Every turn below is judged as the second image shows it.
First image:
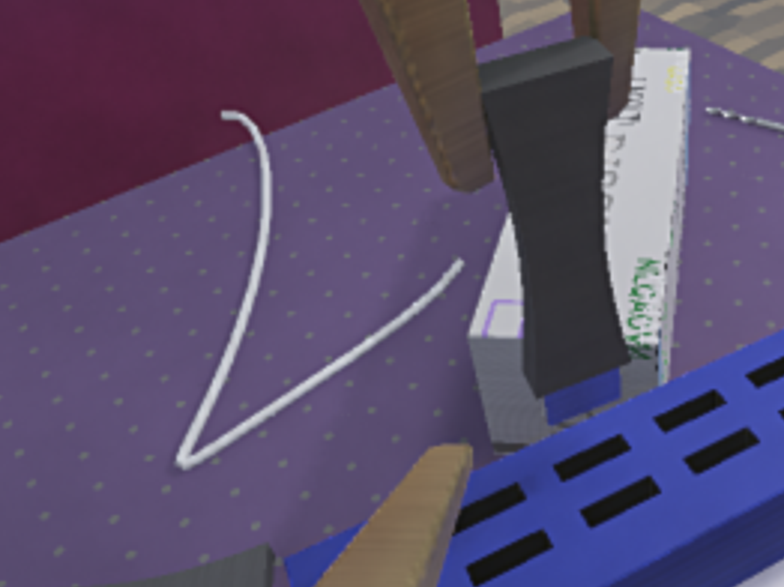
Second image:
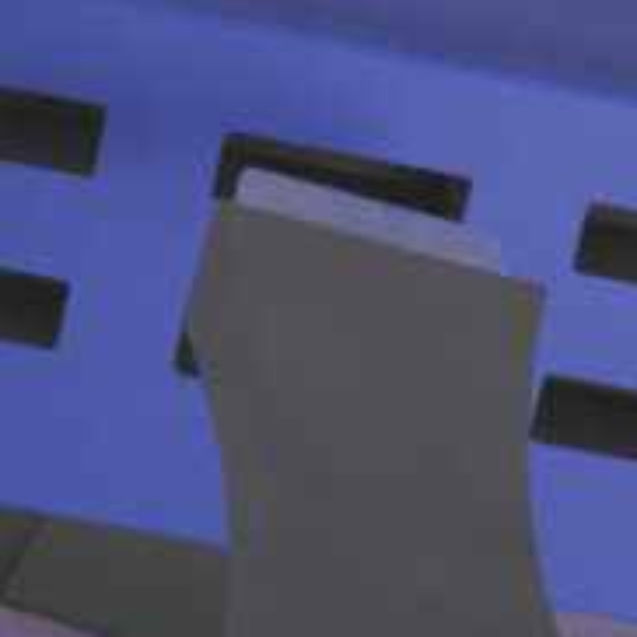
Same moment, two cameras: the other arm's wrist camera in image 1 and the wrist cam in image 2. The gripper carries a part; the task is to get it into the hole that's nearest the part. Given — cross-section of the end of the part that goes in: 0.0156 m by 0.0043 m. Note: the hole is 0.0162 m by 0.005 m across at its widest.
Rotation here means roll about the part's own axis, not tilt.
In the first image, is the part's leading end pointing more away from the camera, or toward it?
away
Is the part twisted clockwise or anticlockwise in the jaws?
clockwise
